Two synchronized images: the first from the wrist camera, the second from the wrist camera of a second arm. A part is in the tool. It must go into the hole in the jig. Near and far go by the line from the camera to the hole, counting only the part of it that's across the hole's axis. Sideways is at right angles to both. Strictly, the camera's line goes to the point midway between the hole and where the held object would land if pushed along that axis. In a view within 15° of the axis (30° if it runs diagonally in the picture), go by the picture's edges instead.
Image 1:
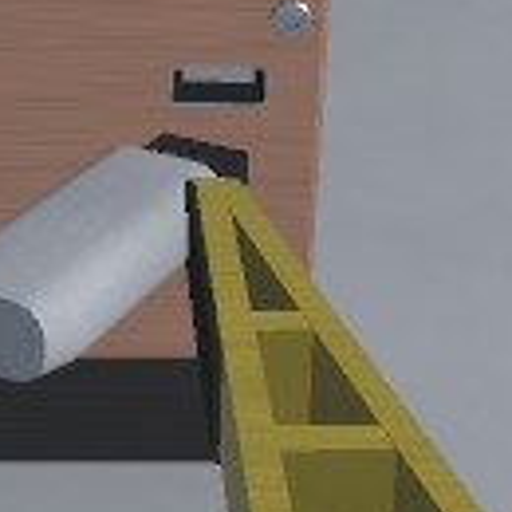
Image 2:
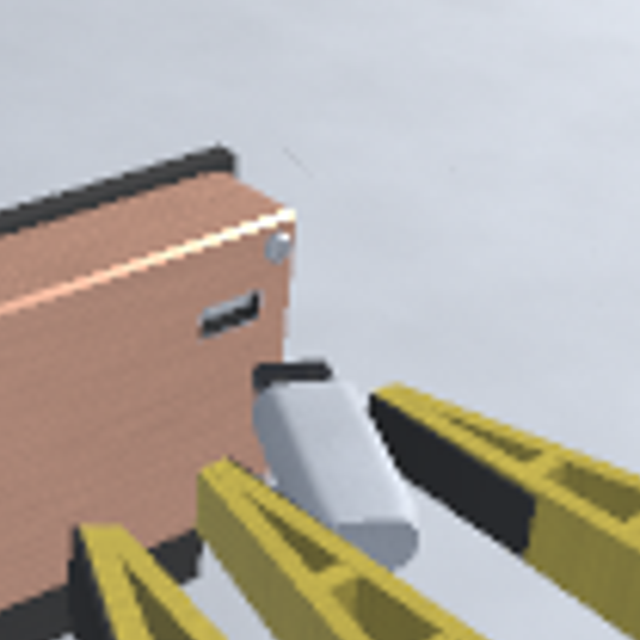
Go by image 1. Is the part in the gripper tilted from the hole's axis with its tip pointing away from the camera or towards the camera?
away
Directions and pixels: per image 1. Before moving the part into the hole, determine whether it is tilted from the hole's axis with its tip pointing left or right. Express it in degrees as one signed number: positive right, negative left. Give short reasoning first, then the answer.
Tip at (205, 157)
30 mm back along its center line: (90, 247)
If it were straight, that would be at (228, 292)
The difference has a component of 128.3 px left
At about 9.07 px/mm, that's 128.3 / 9.07 = 14.1 mm
Its rear end leans asin(14.1 / 30) = 28° that way, so its tip points right
Answer: 28
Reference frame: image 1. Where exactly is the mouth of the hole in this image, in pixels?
(219, 85)
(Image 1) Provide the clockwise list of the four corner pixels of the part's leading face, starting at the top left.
(163, 131), (249, 151), (248, 184), (162, 164)
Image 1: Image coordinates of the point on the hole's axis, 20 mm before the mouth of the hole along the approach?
(233, 157)
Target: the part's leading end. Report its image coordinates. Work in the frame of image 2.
(288, 374)
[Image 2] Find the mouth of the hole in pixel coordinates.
(230, 314)
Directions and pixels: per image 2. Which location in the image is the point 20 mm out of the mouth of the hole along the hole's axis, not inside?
(309, 367)
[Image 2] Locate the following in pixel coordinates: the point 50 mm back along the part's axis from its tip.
(363, 539)
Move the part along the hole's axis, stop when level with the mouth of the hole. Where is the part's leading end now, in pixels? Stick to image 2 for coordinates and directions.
(214, 323)
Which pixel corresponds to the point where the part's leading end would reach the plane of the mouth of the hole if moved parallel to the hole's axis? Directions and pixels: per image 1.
(194, 89)
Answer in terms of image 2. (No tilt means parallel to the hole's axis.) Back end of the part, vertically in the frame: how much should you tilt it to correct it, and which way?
15°, up
